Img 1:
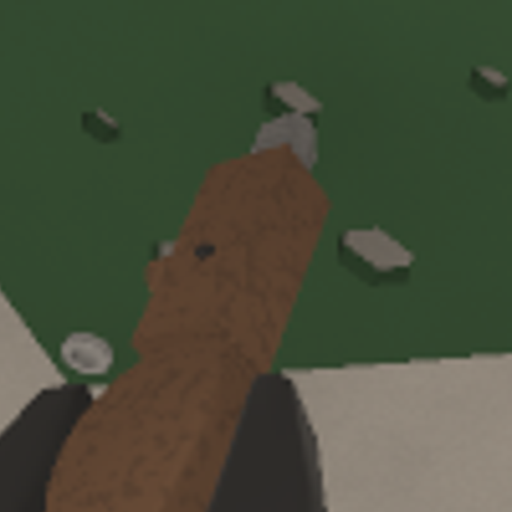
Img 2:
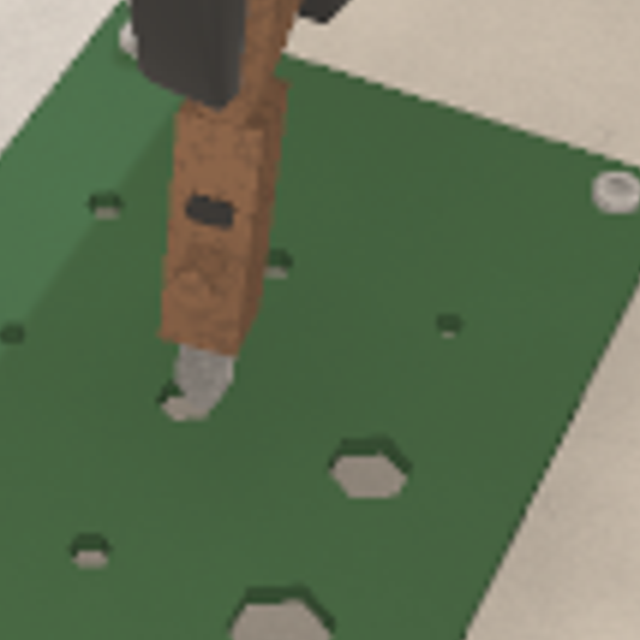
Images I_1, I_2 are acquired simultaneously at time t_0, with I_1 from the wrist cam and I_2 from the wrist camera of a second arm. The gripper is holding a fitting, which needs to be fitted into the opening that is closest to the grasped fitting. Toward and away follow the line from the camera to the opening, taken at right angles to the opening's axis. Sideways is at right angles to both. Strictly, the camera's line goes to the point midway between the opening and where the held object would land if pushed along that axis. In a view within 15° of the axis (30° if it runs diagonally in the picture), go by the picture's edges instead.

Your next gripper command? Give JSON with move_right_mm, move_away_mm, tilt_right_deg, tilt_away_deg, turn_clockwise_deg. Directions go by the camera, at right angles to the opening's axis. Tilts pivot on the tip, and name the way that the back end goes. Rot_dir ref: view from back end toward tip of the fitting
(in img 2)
{"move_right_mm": -1.4, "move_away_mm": 0.6, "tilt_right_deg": -3, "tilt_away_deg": -7, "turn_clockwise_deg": 7}
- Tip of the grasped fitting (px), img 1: [297, 122]
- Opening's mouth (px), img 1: [290, 106]
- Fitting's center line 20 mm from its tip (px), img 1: [239, 262]
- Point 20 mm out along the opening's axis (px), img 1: [203, 252]
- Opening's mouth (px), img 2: [186, 398]
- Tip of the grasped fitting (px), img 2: [201, 401]
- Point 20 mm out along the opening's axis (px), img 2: [192, 239]
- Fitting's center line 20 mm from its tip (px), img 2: [220, 223]
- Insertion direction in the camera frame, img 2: [0.00, 0.55, 0.83]
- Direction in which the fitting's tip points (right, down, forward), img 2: [-0.05, 0.65, 0.76]
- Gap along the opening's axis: 0 mm
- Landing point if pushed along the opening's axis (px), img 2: [201, 404]
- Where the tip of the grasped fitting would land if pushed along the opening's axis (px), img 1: [298, 119]
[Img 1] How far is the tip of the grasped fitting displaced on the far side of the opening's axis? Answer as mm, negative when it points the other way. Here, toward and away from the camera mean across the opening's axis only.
1
